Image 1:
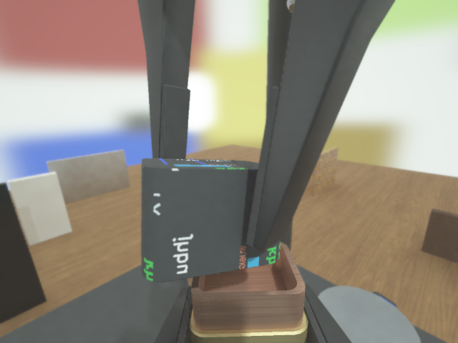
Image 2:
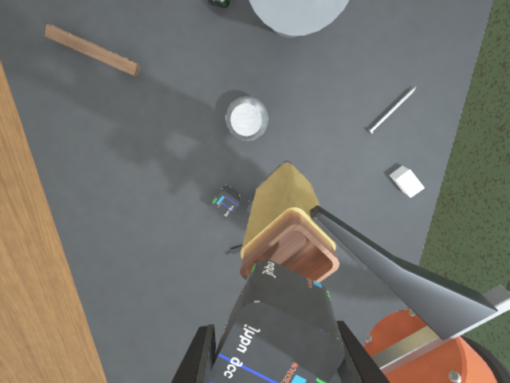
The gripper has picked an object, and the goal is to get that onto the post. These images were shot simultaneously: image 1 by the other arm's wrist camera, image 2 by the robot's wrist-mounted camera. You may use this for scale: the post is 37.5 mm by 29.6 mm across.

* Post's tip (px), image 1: [245, 264]
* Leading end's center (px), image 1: [206, 246]
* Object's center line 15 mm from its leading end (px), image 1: [208, 202]
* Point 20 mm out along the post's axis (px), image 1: [244, 215]
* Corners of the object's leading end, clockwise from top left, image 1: [140, 233], [241, 224], [287, 261], [141, 287]
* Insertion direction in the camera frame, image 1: [0.03, 0.97, 0.26]
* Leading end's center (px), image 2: [275, 312]
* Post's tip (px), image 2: [288, 268]
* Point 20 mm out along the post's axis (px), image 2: [290, 302]
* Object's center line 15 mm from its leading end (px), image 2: [273, 339]
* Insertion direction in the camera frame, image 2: [0.09, -0.33, 0.94]
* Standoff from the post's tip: 11.9 mm
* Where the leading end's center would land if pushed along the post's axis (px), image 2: [275, 292]
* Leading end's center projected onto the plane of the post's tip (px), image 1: [208, 275]

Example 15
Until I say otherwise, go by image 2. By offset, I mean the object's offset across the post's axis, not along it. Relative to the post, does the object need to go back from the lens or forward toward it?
Forward toward the lens, 13.1 mm.

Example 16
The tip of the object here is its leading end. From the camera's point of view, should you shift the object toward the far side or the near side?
The near side

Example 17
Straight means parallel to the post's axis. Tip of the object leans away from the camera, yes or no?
Yes

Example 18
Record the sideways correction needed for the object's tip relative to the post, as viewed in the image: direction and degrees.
Left, 2.2°

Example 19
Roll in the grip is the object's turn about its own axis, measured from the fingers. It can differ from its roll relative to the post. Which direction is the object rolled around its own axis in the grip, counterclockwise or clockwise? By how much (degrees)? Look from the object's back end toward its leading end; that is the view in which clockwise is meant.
25.8° clockwise

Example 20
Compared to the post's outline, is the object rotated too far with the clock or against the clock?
against

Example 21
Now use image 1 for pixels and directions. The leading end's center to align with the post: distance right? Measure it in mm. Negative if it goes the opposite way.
+13.5
